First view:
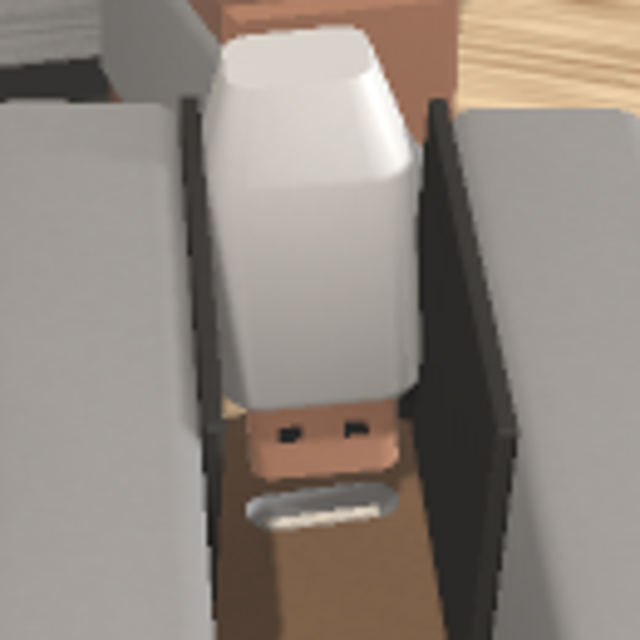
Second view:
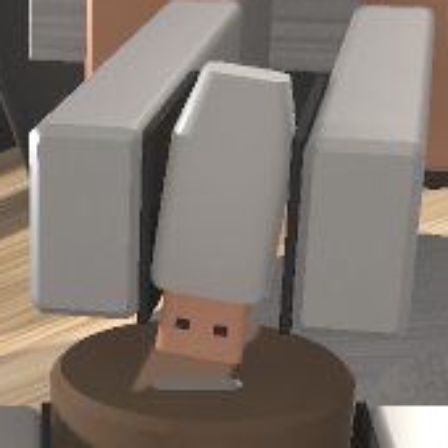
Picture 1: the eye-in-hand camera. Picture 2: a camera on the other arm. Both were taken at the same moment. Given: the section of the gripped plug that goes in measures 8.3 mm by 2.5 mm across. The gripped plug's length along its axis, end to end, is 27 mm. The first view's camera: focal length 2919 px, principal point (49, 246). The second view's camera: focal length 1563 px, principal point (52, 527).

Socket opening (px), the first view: (322, 506)
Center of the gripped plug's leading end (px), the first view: (324, 463)
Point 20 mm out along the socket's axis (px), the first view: (347, 211)
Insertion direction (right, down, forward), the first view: [-0.01, 0.83, 0.56]
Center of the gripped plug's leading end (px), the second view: (197, 355)
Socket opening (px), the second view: (195, 383)
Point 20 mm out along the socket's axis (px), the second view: (204, 179)
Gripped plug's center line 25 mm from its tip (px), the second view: (243, 93)
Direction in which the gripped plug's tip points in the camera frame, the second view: [-0.12, 0.88, 0.45]
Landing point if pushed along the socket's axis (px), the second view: (196, 384)
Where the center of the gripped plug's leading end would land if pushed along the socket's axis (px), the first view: (320, 504)
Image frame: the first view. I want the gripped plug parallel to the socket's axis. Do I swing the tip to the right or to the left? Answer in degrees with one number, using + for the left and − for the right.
+7
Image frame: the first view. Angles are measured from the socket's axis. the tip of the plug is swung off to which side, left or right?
right
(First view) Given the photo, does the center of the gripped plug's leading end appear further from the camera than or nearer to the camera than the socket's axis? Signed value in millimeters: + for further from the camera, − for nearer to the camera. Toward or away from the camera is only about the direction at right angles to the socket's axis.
+0.1
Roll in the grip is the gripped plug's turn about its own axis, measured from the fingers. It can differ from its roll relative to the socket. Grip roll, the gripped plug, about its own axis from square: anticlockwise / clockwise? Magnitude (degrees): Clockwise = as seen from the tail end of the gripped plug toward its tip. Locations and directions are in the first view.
Anticlockwise, 1°
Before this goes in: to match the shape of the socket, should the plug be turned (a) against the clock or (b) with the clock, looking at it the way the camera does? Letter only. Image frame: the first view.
a
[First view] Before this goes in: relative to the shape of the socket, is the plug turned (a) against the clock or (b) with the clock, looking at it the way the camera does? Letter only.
b
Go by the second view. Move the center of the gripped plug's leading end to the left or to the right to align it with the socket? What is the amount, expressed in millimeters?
Left, 0.1 mm
